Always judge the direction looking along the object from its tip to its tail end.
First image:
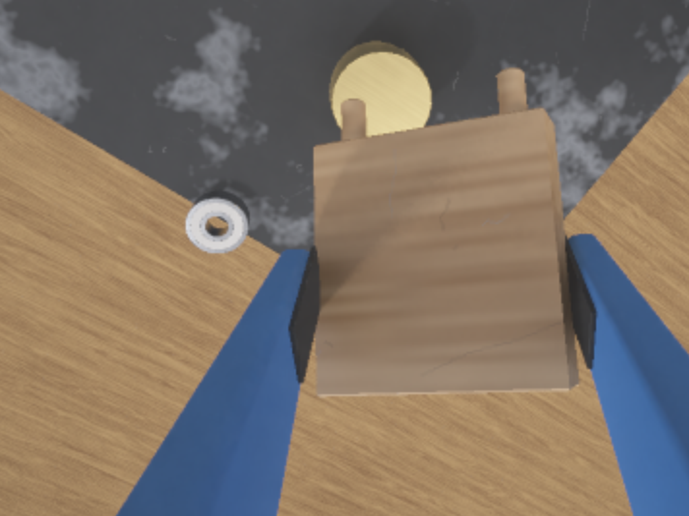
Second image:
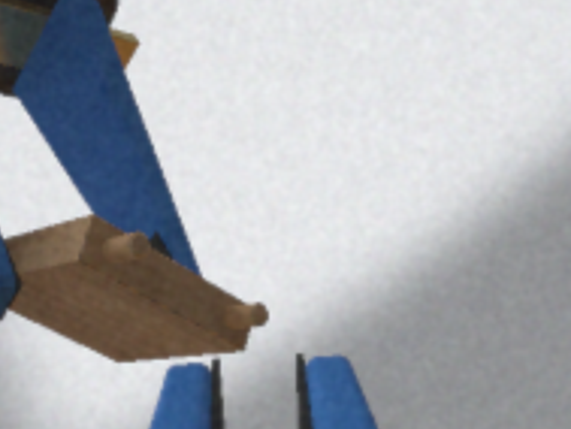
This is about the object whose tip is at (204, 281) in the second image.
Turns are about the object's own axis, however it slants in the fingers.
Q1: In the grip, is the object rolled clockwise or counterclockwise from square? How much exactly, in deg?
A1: clockwise, 20°

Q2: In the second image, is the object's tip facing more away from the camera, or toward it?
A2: toward

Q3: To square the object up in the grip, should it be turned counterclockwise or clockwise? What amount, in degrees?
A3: counterclockwise, 20°
